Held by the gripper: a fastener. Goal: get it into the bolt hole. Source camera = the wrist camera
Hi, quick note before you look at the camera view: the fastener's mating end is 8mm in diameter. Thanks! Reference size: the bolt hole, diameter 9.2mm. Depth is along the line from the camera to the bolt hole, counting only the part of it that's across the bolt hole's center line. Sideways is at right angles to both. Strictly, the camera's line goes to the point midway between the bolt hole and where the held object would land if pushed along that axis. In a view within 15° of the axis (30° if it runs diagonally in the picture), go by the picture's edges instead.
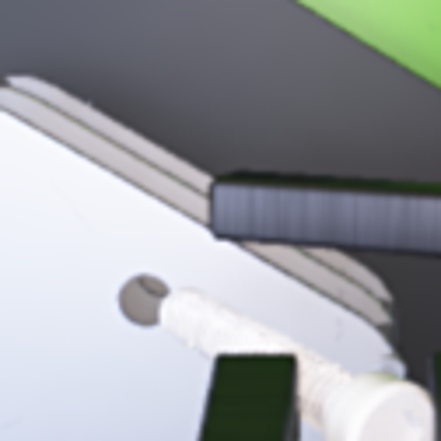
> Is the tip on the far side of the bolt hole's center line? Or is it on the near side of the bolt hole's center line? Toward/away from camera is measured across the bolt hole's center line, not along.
Near side
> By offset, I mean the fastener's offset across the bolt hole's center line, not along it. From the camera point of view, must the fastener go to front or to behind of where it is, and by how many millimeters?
To behind, 10 mm
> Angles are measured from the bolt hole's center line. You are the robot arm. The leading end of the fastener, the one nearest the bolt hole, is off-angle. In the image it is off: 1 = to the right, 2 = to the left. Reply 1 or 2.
2
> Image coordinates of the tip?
[184, 312]
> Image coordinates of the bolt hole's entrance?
[145, 300]
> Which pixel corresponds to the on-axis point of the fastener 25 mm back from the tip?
[267, 361]
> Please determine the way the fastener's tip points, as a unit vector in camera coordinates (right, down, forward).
[-0.54, -0.25, 0.80]
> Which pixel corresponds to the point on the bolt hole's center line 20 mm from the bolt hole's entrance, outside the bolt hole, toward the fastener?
[124, 336]
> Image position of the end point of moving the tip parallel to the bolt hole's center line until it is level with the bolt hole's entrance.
[205, 265]
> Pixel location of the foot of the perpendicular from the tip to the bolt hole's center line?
[116, 350]
